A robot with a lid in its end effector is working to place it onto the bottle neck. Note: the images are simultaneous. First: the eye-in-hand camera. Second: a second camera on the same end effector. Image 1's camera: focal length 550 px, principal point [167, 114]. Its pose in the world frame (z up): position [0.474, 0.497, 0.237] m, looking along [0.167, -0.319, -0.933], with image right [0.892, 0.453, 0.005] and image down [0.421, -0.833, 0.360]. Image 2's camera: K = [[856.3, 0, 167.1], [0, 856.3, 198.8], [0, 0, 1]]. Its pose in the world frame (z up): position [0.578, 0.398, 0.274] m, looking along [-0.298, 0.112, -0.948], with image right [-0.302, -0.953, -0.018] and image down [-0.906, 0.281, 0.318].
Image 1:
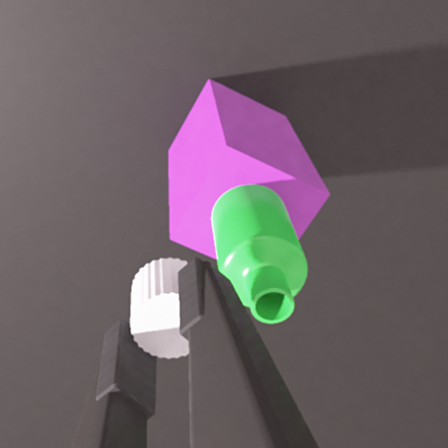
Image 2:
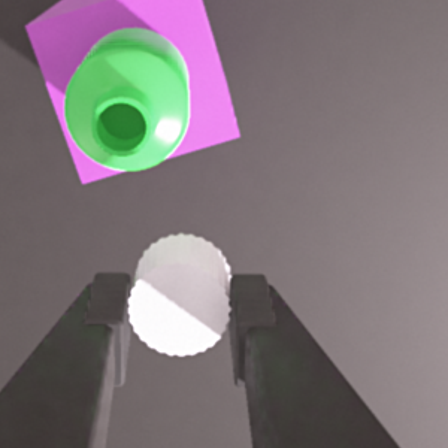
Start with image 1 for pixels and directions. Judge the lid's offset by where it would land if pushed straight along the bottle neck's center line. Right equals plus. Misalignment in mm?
-26.0 mm
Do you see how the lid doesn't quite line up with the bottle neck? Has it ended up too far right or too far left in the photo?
It's ended up too far left.
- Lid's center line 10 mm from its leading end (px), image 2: [180, 300]
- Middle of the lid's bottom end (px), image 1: [168, 288]
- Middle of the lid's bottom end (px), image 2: [183, 277]
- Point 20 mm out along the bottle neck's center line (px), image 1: [288, 364]
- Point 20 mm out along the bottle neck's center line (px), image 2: [113, 156]
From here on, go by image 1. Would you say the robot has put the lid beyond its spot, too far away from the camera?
No
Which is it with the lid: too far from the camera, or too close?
Too close to the camera, 15.3 mm.
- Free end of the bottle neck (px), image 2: [121, 127]
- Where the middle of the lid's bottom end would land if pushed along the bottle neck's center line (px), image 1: [168, 272]
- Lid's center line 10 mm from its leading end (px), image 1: [169, 315]
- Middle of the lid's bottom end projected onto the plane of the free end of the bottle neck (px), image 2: [183, 264]
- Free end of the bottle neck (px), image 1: [272, 306]
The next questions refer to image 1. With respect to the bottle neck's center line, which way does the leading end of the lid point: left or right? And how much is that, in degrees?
Left, 2°
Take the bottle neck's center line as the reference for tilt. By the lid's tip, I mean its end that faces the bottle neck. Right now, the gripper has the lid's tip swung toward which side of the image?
Left
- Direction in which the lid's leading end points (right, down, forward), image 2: [0.07, -0.32, 0.94]
